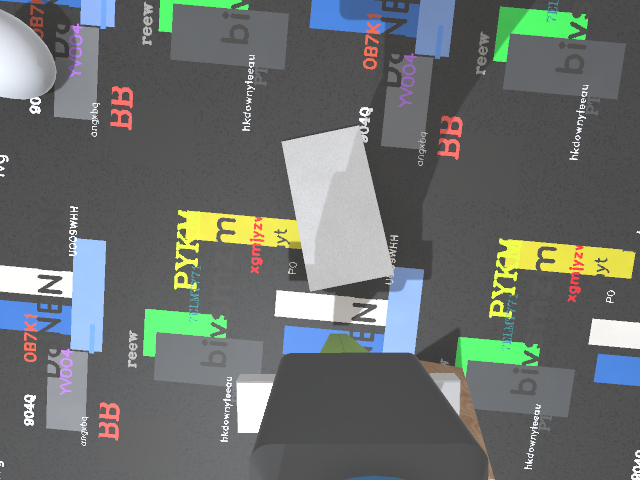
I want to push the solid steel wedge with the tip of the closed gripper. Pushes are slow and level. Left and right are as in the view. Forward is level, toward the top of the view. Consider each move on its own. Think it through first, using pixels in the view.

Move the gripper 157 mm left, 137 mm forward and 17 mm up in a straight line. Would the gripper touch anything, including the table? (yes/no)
Path of the gripper's tip: [338, 338] to [54, 108]
Height above the table: 11 mm to 28 mm
Nothing is in the way.
Answer: no

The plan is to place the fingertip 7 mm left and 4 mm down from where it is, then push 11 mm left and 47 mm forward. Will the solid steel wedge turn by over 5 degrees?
Center of mass: [338, 224]
Path: [327, 336] to [310, 264]
Looking along the push, its line passes 24 mm left of the center of mass.
Pushing on the left turns it clockwise.
Answer: Yes.

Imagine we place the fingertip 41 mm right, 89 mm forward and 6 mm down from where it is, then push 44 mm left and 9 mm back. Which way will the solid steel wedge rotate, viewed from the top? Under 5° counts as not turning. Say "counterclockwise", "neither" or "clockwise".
Center of mass: [338, 224]
Path: [401, 200] to [333, 214]
Looking along the push, its line passes 7 mm right of the center of mass.
Pushing on the right turns it counterclockwise.
Answer: counterclockwise

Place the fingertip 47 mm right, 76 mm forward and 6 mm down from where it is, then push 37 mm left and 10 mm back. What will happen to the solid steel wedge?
Center of mass: [338, 224]
Path: [411, 220] to [353, 235]
Looking along the push, its line passes 9 mm left of the center of mass.
Pushing on the left turns it clockwise.
Answer: It slides, and turns clockwise by about 15° (seen from above).
